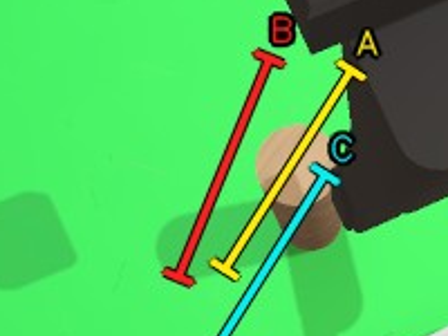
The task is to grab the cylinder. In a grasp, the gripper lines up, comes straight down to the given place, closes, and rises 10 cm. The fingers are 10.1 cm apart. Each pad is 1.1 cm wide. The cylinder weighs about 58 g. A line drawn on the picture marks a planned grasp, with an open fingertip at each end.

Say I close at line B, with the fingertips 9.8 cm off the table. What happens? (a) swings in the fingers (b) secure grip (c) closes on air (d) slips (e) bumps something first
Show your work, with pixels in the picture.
Open fingertips: (178, 277) and (269, 58)
Way in: clear.
Between the pads: nothing. They close 0.7 cm to the side of it.
Answer: c
